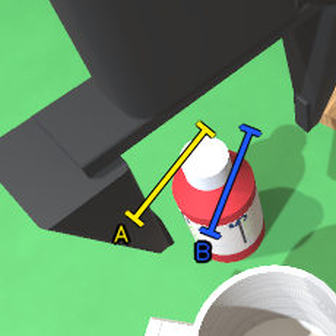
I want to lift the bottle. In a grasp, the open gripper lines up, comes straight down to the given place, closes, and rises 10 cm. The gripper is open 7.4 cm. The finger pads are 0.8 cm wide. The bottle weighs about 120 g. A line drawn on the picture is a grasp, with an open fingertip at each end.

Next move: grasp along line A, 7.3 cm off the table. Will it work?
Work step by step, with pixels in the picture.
Open fingertips: (134, 218) and (205, 129)
Way in: clear.
The fingers overlap it by 0.2 cm from their tips.
They only catch its edge, so the first finger pushes it aside.
Answer: No.
